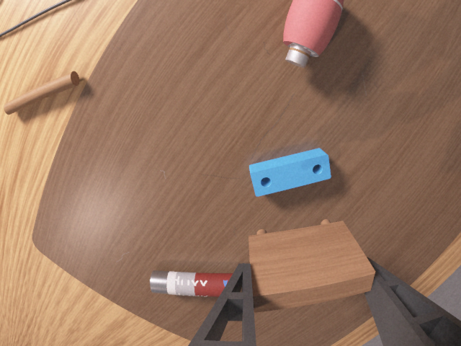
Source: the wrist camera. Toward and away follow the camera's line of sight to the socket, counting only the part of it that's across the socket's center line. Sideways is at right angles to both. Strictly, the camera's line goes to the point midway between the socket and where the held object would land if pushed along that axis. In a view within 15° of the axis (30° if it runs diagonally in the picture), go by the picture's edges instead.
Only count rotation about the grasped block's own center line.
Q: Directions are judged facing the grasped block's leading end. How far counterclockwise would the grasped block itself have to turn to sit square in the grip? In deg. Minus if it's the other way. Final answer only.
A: 9
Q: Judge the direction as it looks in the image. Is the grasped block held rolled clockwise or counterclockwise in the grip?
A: counterclockwise
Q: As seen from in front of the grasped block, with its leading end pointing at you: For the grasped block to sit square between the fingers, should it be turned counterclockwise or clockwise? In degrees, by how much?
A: counterclockwise, 9 degrees
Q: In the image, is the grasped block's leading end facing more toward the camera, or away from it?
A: away
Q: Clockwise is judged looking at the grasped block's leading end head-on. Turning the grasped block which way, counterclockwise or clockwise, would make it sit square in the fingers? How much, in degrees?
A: counterclockwise, 9 degrees
